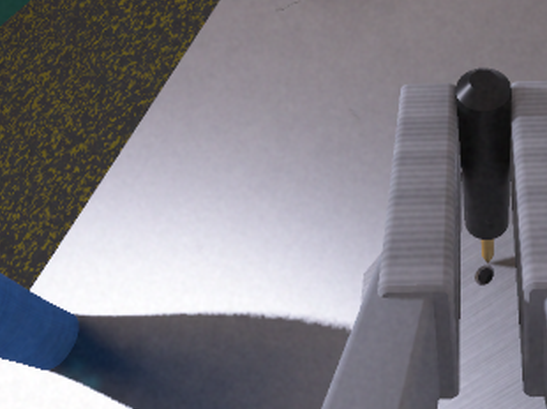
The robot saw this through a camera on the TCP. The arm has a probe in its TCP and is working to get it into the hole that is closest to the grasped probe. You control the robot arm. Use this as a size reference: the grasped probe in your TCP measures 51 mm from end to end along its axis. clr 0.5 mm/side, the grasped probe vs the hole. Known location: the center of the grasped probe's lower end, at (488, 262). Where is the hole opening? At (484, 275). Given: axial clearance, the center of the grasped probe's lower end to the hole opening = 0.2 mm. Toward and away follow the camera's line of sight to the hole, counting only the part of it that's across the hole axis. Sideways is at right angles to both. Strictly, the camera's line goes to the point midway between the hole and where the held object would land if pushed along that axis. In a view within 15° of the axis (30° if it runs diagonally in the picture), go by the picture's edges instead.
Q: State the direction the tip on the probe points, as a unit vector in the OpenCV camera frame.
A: [0.01, 0.56, 0.83]
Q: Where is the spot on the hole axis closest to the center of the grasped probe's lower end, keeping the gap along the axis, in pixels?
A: (484, 274)
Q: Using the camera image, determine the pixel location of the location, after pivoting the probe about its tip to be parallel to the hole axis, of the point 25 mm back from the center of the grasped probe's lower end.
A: (414, 200)
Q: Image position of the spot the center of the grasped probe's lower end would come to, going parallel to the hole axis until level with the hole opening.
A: (488, 263)
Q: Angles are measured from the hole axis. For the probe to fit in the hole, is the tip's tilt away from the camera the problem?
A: Yes
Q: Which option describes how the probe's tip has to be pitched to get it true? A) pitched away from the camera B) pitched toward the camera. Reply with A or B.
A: B
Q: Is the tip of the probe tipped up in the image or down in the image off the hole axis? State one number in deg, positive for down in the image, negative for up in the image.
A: 20.2
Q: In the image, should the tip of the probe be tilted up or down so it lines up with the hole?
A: up
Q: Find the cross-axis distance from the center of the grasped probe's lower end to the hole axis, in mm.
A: 2.3 mm
